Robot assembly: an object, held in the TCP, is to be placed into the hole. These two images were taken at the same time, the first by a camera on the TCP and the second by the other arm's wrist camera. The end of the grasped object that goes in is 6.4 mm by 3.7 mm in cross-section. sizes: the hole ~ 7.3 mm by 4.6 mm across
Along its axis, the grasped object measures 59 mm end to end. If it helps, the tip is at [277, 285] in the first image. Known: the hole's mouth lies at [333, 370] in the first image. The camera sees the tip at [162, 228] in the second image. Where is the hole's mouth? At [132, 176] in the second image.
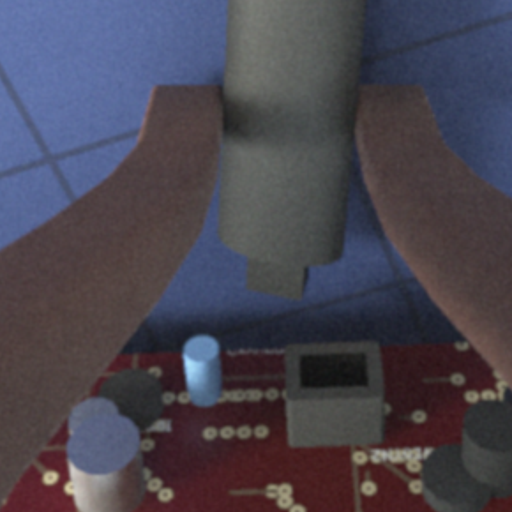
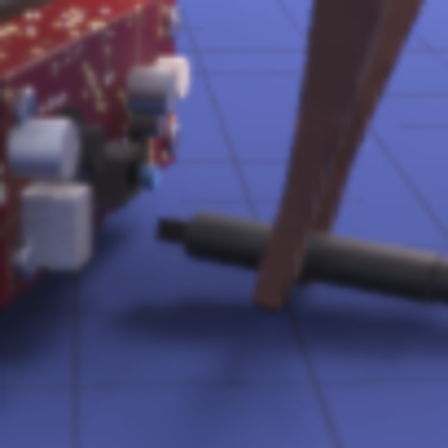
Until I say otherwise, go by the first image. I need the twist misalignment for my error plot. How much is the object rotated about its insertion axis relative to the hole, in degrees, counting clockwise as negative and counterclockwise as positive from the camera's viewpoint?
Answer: -14°
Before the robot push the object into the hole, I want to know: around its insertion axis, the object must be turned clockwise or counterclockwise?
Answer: Counterclockwise
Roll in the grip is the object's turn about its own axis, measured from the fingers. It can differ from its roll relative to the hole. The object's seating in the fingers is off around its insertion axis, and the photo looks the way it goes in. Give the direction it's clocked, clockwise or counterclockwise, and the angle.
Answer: clockwise, 14°
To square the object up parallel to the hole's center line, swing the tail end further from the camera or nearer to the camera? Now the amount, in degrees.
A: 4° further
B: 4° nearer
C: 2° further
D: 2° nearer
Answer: B
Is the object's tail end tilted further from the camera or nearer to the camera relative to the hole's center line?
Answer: Further
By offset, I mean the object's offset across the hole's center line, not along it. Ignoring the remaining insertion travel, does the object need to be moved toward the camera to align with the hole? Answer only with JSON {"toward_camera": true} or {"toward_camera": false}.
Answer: {"toward_camera": true}
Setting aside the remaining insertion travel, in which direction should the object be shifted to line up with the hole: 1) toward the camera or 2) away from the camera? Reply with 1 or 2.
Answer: 1
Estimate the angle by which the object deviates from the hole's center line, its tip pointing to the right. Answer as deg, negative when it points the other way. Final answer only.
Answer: -6
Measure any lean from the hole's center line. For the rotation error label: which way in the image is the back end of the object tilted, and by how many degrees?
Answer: Right, 6°
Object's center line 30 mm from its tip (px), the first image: [293, 49]
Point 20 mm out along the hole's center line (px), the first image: [329, 224]
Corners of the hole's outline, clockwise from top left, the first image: [298, 354], [366, 352], [369, 386], [300, 388]
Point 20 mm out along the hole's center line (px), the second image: [260, 185]
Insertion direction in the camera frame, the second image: [-0.98, -0.08, 0.21]
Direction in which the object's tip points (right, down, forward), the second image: [-0.94, -0.18, 0.28]
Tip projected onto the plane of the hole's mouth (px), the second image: [143, 226]
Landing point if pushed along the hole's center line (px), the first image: [278, 306]
